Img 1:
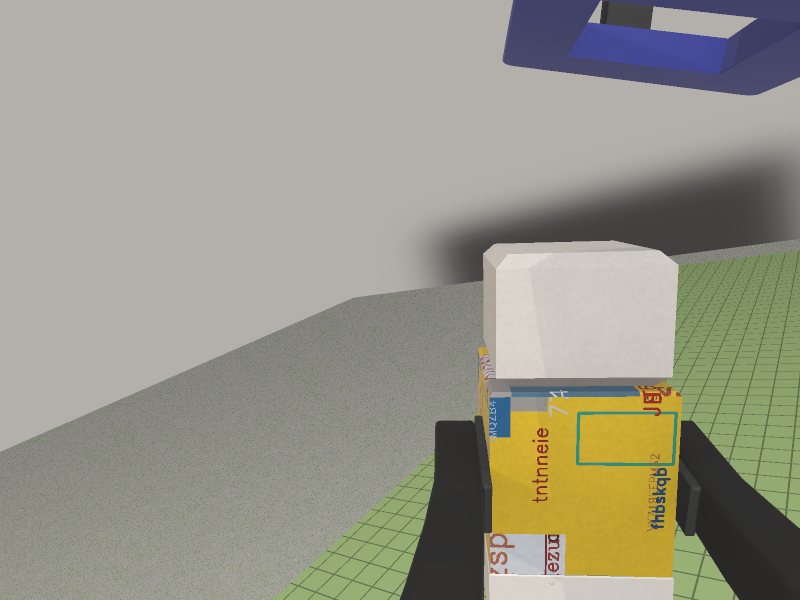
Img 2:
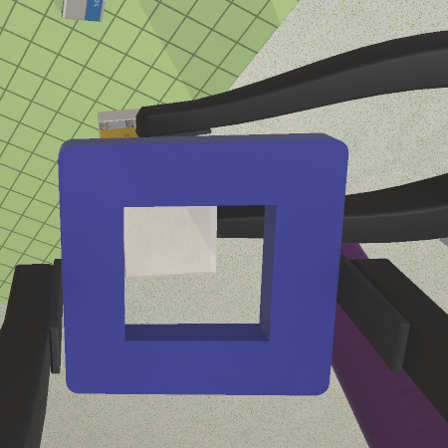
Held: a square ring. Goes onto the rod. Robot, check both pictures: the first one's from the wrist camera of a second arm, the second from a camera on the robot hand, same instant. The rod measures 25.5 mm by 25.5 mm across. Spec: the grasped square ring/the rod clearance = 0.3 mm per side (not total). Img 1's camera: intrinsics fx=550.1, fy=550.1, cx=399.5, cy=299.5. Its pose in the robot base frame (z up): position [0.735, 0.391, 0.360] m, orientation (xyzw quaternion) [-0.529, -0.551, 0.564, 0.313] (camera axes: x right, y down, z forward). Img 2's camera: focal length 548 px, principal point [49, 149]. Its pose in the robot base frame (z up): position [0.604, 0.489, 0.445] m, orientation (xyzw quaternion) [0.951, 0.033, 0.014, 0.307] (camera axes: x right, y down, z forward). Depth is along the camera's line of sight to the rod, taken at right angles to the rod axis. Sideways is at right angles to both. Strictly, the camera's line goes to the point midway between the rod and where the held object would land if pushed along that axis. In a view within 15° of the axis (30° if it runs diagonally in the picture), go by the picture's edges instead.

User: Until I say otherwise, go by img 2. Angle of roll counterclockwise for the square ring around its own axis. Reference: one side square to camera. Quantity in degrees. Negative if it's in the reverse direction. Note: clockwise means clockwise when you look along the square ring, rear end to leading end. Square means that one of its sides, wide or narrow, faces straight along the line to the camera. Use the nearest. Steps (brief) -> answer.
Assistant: Across its leading end, its midline runs from [63, 262] to [324, 260]
Square to the camera, that would run from [74, 307] to [317, 212]
So it's rolled about 23° clockwise
=> -23
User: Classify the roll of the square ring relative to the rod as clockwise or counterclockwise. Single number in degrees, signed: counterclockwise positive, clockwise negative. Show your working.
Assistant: Across its leading end, its midline runs from [63, 262] to [324, 260]
Matched to the rod, that would run from [63, 269] to [324, 253]
So it's rolled about 3° clockwise
=> -3
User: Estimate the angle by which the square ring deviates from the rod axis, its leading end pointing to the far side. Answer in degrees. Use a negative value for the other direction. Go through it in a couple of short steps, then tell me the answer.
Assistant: If it were straight, the square ring would be seen about 37° from end-on
It's seen about 26° from end-on
Its rear end leans 37 - 26 = 11° to the near side, so its leading end points to the far side
=> 11
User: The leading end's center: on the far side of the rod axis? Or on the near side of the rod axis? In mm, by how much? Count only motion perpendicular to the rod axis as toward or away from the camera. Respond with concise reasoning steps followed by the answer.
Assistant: Img 2: leading end at [191, 261], rod at [167, 238]
Img 1: leading end at [667, 42], rod at [566, 246]
Let g be the gap along the axis, d the offset away from img 2's camera, and s the offset to the right in img 2
s ≈ 3.5 mm
In img 2 it looks 5.2 mm out along the axis: 0.56 g + 0.83 d - 0.02 s = 5.2
In img 1 it looks 31.0 mm out along the axis: 1.0 g - 0.03 d - 0.07 s = 31.0
Solving: g = 30.8 mm, d = -14.4 mm
=> 14.4 mm to the near side
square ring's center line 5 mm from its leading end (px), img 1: [675, 8]
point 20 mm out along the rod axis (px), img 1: [569, 120]
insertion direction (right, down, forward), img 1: [0.03, 0.99, 0.17]
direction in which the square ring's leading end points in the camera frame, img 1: [-0.15, 0.97, 0.17]
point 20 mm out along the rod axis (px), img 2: [181, 288]
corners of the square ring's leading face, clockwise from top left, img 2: [59, 139], [334, 132], [315, 375], [67, 374]
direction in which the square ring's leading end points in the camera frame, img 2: [0.06, -0.22, 0.97]
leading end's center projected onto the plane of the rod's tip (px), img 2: [165, 186]
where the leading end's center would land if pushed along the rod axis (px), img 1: [658, 244]
